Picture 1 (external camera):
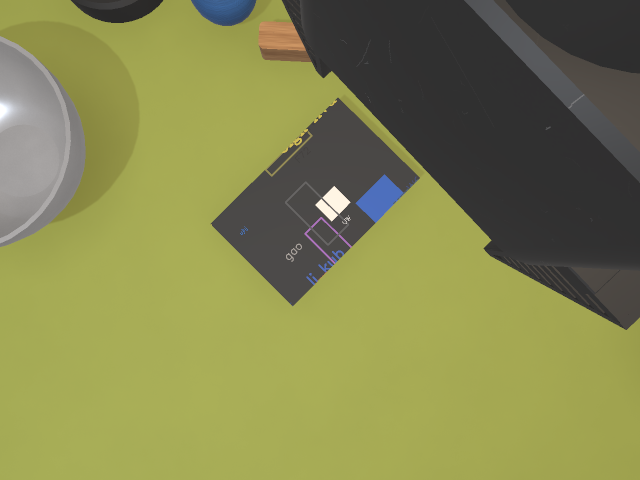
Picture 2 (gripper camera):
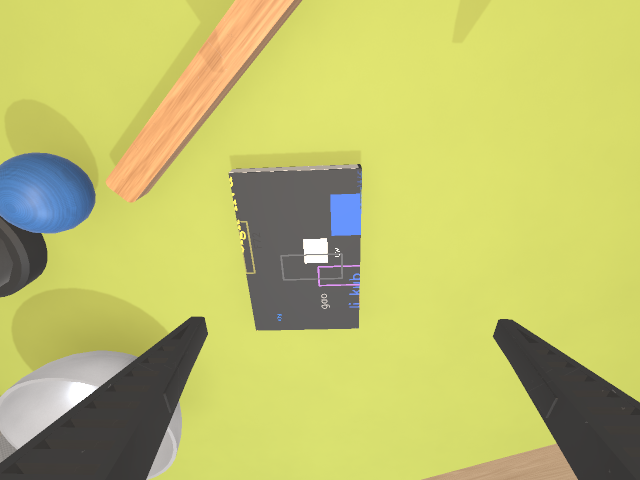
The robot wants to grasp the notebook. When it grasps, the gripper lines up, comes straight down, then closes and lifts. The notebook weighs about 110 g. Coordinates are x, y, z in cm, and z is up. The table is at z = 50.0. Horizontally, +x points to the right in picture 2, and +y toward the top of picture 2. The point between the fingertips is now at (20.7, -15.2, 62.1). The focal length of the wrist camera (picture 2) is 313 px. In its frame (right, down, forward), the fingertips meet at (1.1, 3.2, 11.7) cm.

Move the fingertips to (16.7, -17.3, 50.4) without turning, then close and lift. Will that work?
No.

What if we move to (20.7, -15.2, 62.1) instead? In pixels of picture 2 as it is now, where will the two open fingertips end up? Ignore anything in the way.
(206, 326) and (494, 328)

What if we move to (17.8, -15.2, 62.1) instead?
(129, 324) and (416, 327)

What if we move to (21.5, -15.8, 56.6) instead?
(255, 264) and (456, 265)

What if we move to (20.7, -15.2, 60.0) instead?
(222, 293) and (471, 295)

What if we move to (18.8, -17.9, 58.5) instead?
(201, 317) and (410, 319)

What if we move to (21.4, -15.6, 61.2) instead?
(230, 319) and (497, 321)

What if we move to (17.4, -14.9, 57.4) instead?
(171, 256) and (384, 258)

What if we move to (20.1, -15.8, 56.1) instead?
(234, 260) and (428, 261)
